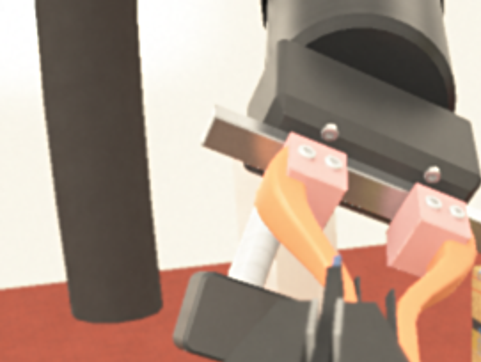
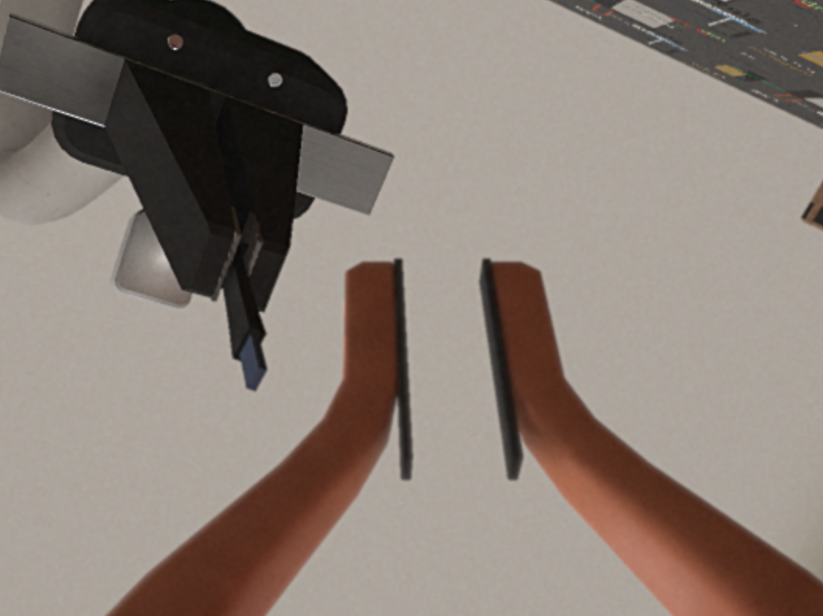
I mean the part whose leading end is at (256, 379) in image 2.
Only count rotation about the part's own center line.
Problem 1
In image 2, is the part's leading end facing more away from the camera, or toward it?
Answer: toward
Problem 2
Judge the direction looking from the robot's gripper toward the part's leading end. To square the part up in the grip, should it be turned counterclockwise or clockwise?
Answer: clockwise
